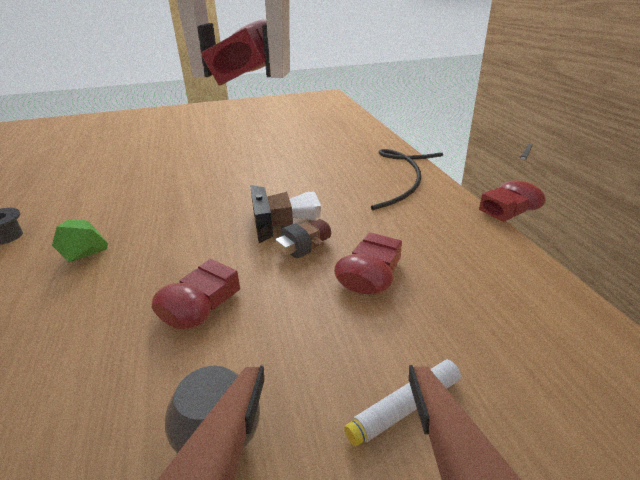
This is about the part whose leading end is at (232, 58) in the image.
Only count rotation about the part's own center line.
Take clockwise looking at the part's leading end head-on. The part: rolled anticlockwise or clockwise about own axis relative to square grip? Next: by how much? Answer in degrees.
24° anticlockwise

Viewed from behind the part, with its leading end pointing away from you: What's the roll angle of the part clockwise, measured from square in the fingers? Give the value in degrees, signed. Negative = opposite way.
24

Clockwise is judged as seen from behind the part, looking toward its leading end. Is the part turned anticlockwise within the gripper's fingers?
no
